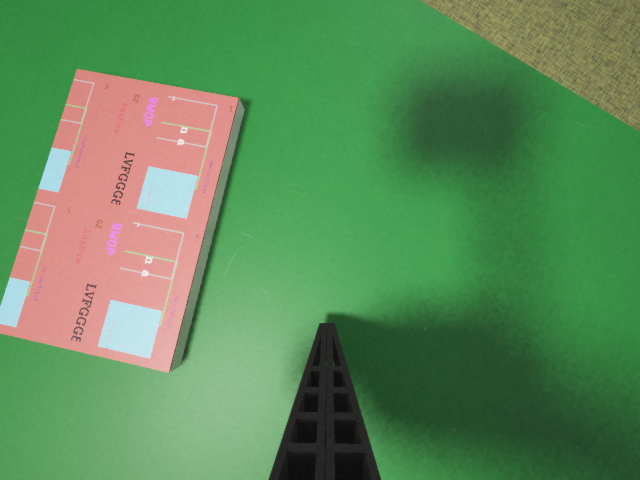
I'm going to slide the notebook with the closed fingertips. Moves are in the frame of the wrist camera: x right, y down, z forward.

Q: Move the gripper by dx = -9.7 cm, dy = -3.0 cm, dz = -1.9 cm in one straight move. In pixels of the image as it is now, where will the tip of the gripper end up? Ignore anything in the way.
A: (80, 269)

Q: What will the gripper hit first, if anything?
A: Nothing

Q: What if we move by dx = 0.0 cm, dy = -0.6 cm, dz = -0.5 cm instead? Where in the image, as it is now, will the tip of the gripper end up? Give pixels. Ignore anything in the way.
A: (327, 320)
